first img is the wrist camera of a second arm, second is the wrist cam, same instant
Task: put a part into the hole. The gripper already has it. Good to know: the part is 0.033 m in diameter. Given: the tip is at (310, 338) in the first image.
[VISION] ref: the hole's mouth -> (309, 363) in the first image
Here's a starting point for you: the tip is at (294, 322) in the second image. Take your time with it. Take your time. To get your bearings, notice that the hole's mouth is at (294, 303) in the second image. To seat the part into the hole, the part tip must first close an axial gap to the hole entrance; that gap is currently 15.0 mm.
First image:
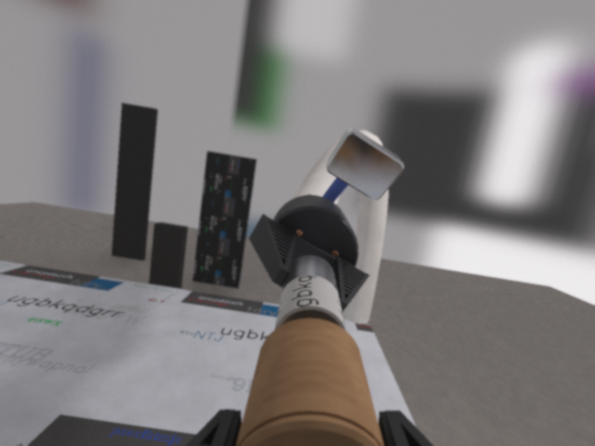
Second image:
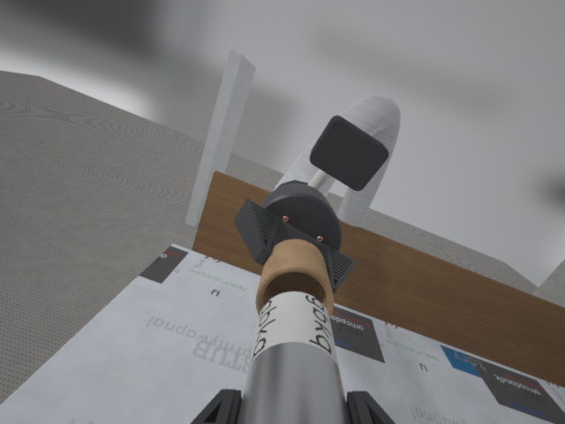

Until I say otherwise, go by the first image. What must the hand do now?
It's lined up and straight, so guide it straight in.
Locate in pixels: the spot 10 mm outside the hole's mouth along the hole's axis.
(309, 346)
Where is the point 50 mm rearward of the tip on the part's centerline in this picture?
(309, 286)
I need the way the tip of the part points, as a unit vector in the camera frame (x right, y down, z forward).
[-0.01, 0.25, -0.97]
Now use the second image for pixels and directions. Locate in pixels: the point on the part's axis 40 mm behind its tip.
(293, 407)
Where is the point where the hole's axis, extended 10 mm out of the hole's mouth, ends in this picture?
(294, 315)
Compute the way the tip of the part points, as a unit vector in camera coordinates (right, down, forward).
[0.01, -0.25, 0.97]
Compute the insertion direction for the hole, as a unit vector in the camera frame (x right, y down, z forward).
[0.02, -0.25, 0.97]
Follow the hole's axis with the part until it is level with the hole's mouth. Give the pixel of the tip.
(294, 303)
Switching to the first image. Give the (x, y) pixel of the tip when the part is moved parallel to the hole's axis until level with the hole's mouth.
(310, 363)
